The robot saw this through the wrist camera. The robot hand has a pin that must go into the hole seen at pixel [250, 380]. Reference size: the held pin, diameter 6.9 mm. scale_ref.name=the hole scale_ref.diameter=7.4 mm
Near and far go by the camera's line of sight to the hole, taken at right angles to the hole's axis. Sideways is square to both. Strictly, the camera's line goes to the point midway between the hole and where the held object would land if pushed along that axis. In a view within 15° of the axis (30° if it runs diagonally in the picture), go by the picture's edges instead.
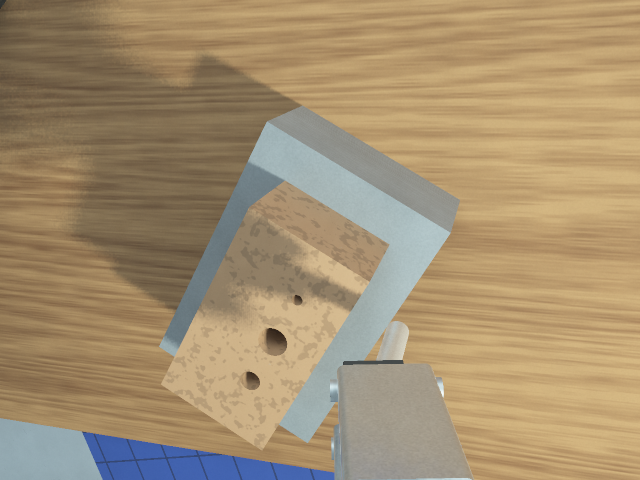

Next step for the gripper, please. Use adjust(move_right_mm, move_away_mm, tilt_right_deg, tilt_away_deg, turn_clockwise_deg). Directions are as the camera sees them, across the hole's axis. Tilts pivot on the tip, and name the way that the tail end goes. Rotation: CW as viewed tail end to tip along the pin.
adjust(-33.6, 48.3, -2, -2, 0)
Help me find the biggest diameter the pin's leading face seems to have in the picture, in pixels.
17 px
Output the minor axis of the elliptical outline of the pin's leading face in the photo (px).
14 px
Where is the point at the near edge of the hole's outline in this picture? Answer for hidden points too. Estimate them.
(253, 373)
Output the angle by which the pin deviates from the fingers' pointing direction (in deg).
15 deg
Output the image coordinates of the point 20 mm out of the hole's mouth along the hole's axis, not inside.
(226, 414)
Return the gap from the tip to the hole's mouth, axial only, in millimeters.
3 mm
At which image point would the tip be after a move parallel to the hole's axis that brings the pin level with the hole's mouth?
(399, 324)
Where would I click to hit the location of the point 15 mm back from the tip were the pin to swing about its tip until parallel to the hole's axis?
(389, 353)
